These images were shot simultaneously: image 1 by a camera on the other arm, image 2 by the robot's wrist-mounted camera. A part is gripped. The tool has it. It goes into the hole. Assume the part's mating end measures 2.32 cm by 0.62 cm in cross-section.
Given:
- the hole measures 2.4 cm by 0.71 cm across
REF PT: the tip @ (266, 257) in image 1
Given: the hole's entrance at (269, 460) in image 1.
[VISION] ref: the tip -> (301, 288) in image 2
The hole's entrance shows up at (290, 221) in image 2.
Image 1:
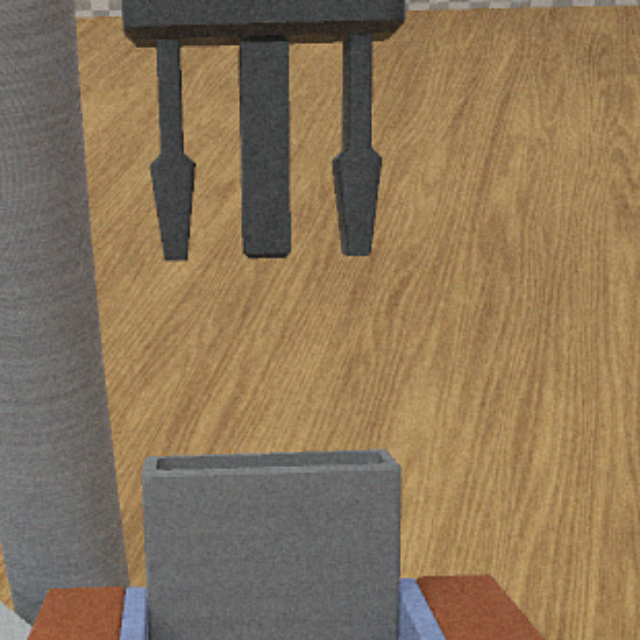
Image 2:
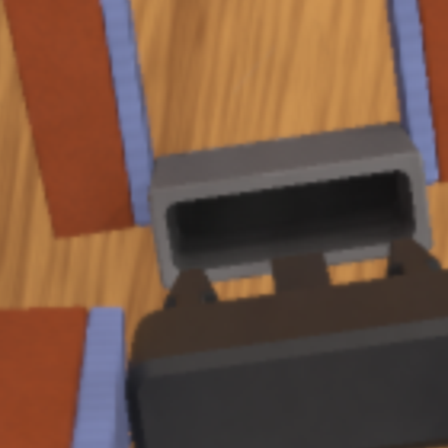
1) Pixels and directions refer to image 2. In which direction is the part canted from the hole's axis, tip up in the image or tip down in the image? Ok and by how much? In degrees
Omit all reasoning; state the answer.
0°
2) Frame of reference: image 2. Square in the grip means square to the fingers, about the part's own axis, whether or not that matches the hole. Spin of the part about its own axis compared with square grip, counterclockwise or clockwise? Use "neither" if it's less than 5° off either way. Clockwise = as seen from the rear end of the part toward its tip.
counterclockwise
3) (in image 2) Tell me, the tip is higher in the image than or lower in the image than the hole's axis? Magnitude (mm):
lower, 2.3 mm
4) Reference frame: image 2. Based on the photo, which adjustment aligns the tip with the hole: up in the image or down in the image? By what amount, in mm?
up, 2.3 mm
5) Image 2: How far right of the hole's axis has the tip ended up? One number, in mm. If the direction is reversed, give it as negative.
0.2
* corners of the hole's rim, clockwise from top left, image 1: (157, 457), (377, 451), (386, 463), (155, 470)
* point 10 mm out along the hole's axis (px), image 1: (267, 365)
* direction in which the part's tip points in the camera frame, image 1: [0.03, 0.95, 0.31]
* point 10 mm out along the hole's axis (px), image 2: (294, 240)
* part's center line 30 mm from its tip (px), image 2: (317, 374)
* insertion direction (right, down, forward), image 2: [0.02, -0.26, 0.97]
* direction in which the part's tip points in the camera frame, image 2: [0.02, -0.26, 0.97]
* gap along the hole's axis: 20.7 mm
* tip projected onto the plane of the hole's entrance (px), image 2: (292, 244)
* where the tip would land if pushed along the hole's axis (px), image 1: (269, 456)
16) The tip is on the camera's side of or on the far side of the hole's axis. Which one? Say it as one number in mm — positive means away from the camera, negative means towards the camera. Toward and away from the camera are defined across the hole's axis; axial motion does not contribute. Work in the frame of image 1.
2.3
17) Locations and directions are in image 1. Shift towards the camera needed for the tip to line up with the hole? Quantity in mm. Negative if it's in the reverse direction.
2.3
